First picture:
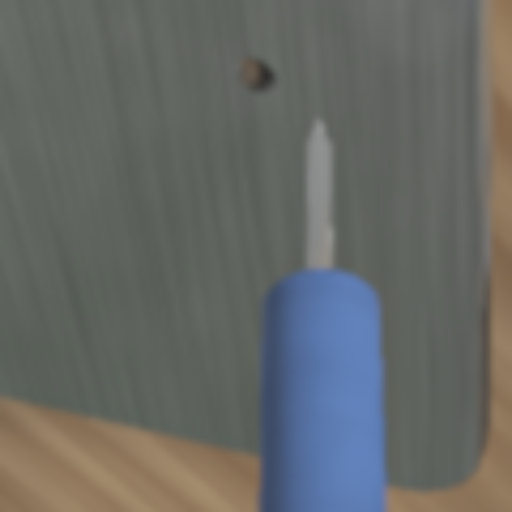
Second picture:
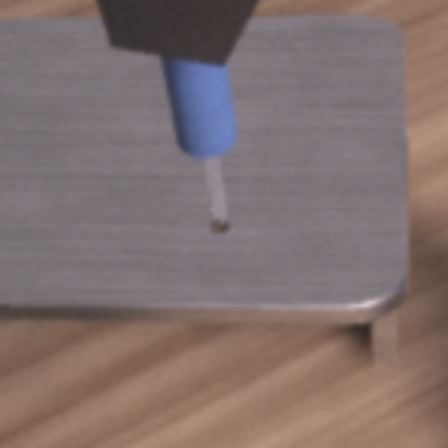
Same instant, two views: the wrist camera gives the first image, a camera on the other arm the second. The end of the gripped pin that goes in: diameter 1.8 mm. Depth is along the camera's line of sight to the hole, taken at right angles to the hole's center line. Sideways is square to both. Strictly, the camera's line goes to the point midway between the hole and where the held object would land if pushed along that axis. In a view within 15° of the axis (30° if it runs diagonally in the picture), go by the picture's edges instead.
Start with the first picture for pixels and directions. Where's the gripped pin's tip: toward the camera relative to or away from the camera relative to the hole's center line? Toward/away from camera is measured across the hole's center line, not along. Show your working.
The first picture: tip at (318, 121), hole at (255, 75)
The second picture: tip at (222, 223), hole at (218, 227)
Let g be the gap along the axis, d the offset away from the first picture's camera, and s the offset to the right in the first picture
s ≈ 6.0 mm
In the first picture it looks 0.7 mm out along the axis: 0.72 g + 0.7 d - 0.02 s = 0.7
In the second picture it looks 0.6 mm across the axis (right is positive): -0.85 d - 0.53 s = 0.6
Solving: g = 5.5 mm, d = -4.4 mm
So: toward

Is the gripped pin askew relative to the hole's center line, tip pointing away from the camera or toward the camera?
away

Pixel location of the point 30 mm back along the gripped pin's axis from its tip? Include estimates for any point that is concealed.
(321, 435)

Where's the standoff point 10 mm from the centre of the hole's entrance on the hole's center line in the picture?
(210, 159)

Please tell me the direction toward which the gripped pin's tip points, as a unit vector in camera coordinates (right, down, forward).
[0.00, -0.80, 0.60]

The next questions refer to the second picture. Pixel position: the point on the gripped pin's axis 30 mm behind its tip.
(196, 78)

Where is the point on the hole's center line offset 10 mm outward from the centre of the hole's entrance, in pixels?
(214, 167)

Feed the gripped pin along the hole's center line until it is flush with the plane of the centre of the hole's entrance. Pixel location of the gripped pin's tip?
(224, 256)

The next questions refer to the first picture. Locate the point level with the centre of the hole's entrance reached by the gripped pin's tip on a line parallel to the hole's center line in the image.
(340, 75)
